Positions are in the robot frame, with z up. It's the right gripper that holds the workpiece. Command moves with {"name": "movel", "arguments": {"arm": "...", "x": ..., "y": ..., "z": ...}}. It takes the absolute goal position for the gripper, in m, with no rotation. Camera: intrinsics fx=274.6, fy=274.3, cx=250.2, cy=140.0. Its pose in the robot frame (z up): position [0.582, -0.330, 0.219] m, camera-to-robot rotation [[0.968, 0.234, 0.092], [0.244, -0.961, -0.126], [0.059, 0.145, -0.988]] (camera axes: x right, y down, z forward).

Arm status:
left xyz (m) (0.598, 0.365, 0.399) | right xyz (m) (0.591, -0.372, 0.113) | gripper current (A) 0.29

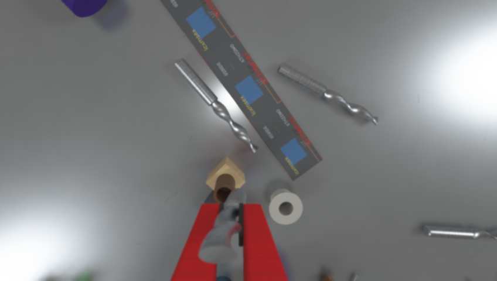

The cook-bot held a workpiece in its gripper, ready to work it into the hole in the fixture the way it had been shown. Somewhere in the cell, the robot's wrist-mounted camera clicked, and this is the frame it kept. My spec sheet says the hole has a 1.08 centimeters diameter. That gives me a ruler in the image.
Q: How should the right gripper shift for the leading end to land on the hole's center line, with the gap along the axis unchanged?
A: {"name": "movel", "arguments": {"arm": "right", "x": 0.584, "y": -0.379, "z": 0.113}}
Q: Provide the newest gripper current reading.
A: 0.29 A
